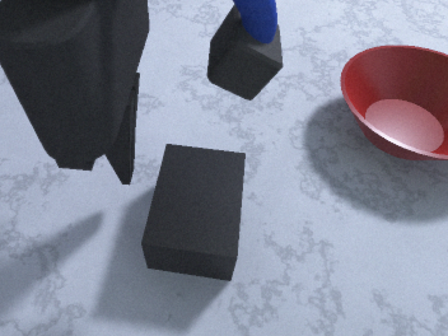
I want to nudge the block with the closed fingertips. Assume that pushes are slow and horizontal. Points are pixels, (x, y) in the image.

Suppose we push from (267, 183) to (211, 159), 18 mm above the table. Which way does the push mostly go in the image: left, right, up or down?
left

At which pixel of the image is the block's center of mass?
(197, 209)

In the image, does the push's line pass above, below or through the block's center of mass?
Above it

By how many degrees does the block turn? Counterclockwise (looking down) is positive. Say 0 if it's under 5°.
30
